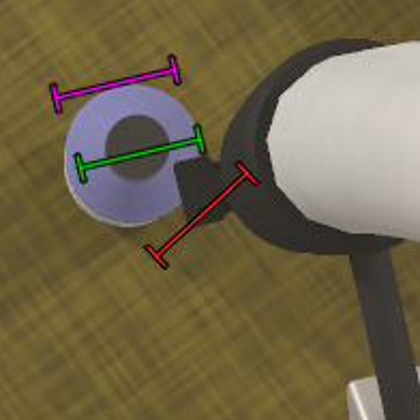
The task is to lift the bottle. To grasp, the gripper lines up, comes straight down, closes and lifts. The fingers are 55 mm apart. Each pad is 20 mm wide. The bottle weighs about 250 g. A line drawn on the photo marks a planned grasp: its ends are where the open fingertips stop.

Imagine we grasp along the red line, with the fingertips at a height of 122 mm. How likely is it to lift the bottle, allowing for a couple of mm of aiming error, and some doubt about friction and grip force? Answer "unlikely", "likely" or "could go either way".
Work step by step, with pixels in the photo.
Open fingertips: [156, 256] and [247, 173]
Way in: clear.
Between the pads: nothing. They close 17 mm to the side of it.
Answer: unlikely
